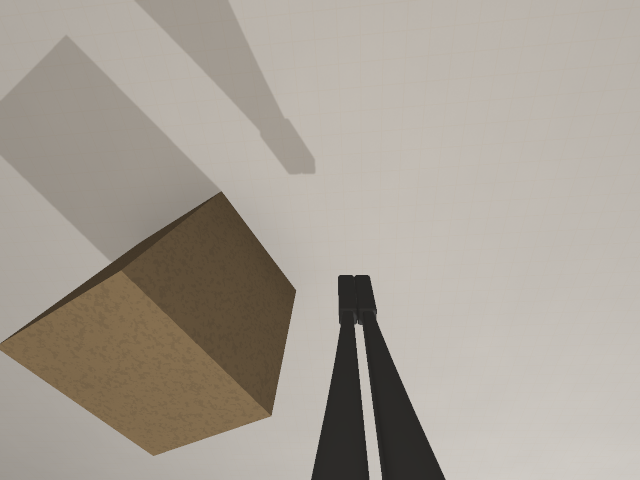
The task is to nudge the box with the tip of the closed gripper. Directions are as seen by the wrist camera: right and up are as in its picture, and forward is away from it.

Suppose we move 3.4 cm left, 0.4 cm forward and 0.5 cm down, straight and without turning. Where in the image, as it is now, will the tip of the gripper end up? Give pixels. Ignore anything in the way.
(284, 290)

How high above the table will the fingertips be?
5.7 cm

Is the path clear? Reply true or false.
true
